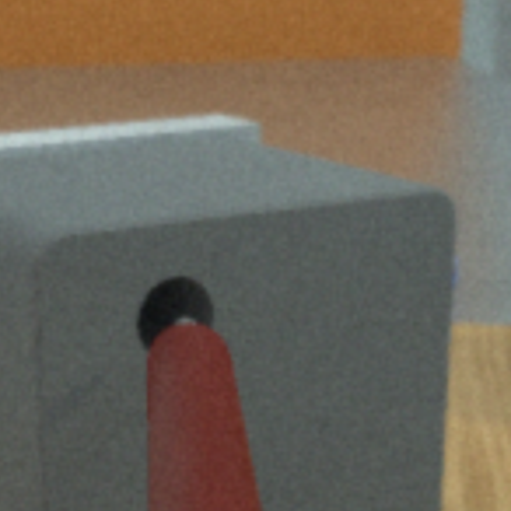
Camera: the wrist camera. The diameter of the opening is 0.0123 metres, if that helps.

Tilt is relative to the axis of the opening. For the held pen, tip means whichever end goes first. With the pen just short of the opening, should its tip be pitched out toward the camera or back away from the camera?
Out toward the camera

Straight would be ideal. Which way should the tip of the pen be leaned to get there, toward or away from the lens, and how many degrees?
Toward the lens, 23.9°

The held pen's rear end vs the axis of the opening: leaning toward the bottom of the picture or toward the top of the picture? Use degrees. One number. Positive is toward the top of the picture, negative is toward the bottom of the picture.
-12.2

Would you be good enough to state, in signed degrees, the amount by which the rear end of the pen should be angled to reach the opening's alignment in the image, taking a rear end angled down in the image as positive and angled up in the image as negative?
-12.2°

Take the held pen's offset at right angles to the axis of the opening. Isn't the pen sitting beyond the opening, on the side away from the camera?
No

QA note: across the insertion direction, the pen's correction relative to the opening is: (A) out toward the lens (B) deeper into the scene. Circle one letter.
B
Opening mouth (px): (175, 319)
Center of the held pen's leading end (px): (184, 318)
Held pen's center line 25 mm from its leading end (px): (189, 368)
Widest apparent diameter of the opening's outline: 87 px
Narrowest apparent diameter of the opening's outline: 74 px
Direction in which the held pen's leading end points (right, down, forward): [0.01, -0.35, 0.94]
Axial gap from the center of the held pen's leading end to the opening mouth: 6.2 mm
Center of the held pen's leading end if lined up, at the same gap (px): (196, 328)
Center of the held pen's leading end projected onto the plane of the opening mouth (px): (163, 309)
